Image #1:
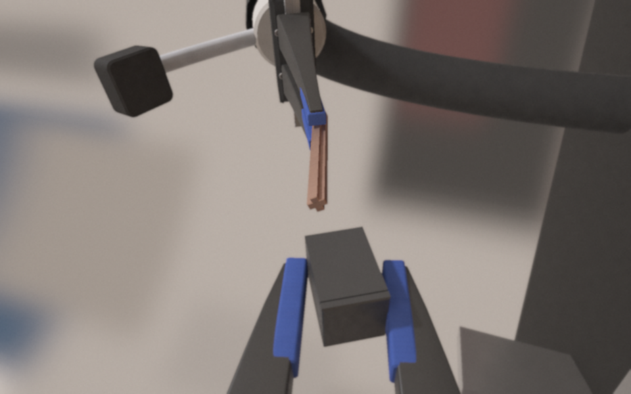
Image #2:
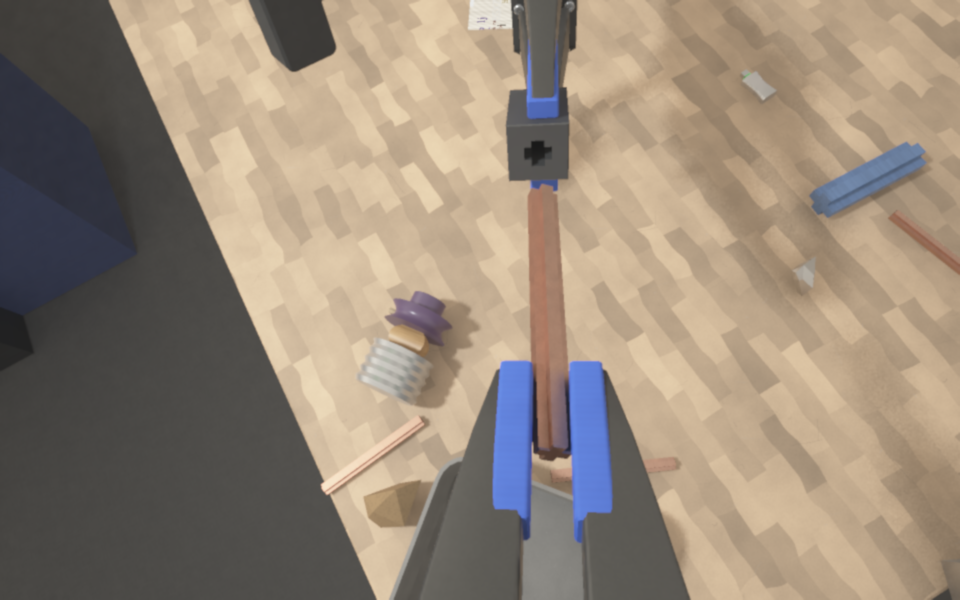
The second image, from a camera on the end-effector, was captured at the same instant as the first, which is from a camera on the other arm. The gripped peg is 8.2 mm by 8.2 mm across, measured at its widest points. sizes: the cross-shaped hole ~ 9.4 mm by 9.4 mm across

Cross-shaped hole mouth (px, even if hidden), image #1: (333, 250)
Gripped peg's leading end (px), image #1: (317, 204)
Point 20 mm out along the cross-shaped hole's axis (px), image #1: (323, 214)
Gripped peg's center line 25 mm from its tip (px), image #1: (318, 171)
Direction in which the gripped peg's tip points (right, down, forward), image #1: [-0.03, 0.62, -0.78]
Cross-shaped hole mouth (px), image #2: (537, 153)
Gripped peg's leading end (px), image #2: (542, 194)
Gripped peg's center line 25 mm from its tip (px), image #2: (544, 256)
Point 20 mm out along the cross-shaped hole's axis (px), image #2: (537, 183)
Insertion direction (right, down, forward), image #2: [0.09, -0.65, 0.76]
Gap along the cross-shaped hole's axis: 28.5 mm
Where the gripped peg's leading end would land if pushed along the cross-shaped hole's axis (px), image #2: (542, 150)
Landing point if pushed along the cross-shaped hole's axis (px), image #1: (331, 253)
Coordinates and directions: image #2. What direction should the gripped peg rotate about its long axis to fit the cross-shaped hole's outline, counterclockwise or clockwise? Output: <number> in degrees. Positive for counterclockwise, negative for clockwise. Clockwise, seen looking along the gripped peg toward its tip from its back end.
22
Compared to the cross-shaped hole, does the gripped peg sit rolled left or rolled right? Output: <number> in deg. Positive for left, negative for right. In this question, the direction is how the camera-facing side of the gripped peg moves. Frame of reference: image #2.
-22
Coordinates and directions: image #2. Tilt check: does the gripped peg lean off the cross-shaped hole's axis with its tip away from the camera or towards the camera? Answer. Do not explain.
Towards
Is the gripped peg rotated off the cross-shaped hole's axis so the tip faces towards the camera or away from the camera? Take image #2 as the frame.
Towards
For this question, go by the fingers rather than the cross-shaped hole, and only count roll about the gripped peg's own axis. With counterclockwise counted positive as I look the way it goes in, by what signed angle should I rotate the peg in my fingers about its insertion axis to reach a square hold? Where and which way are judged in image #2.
22°
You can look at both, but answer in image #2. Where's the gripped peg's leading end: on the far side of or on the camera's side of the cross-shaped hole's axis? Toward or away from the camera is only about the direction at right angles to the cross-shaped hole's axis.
Camera's side
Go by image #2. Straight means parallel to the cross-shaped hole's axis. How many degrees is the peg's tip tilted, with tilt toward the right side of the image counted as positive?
-2°
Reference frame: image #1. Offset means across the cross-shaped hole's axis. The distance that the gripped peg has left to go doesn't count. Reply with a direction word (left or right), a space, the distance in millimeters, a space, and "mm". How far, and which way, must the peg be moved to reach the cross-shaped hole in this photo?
right 1.2 mm
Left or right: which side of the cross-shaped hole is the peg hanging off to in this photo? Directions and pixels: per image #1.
left
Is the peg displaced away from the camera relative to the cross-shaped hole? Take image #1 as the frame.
Yes
